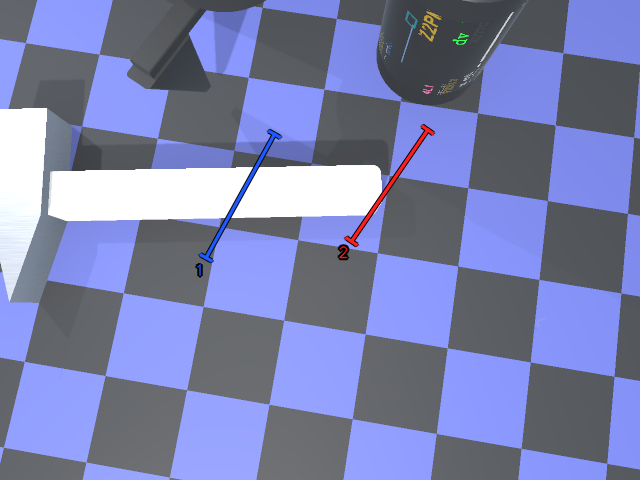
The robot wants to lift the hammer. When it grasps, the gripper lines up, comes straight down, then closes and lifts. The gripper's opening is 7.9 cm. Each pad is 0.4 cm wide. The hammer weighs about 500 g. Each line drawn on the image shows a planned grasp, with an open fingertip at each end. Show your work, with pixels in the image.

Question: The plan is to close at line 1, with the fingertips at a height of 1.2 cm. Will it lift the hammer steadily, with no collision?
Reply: Open fingertips: (206, 257) and (274, 134)
Way in: clear.
The fingers overlap it by 0.8 cm from their tips.
Width at the pads: 2.8 cm
Once gripped, the pads press on it about 25° from head-on.
Weight: about 500 g
Center of mass: (51, 190), 10.6 cm horizontally from the middle of where it's gripped
That's more twist than the pads can resist.
Answer: No
